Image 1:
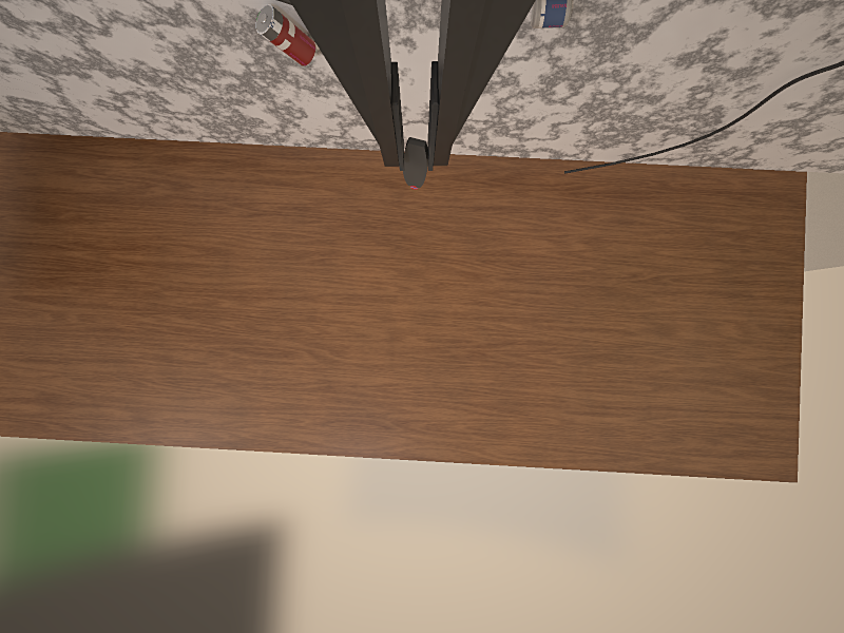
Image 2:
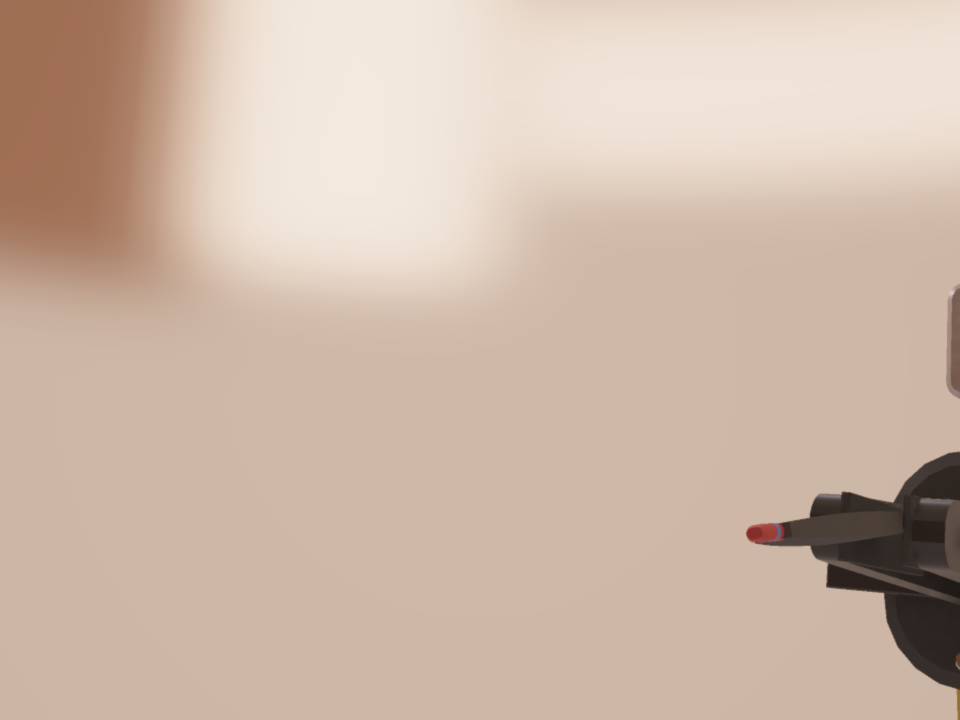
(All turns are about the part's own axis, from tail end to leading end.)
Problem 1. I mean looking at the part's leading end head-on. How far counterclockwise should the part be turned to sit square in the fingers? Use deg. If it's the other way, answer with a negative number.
-13
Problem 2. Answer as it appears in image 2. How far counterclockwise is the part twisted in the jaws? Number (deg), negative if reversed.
13
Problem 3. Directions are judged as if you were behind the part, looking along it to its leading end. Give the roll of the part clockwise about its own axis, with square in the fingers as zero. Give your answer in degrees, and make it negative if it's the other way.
13
